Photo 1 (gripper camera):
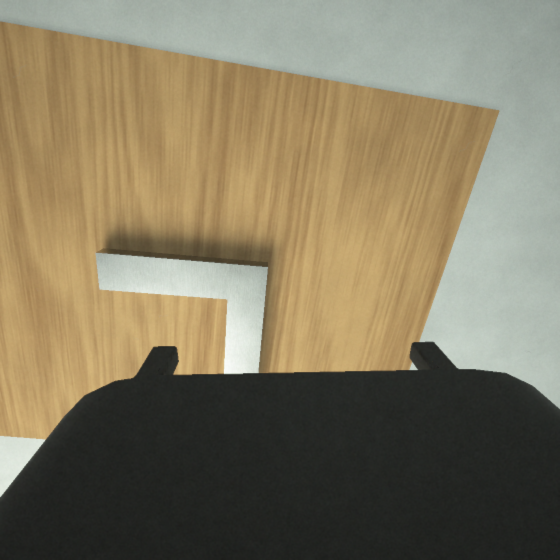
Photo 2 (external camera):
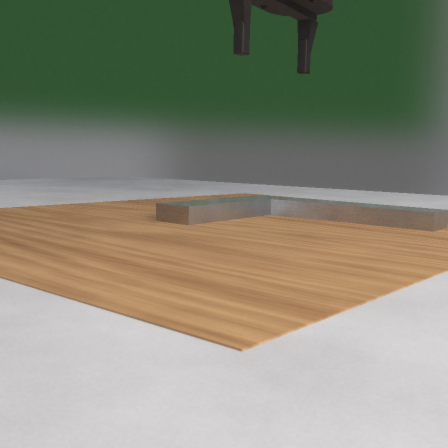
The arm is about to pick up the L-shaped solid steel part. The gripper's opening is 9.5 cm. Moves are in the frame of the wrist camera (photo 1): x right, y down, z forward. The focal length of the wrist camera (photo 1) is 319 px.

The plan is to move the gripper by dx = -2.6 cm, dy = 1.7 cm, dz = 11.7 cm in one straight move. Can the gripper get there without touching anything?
Yes

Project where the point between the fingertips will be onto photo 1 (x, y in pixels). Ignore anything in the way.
(254, 339)

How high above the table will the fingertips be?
0.8 cm
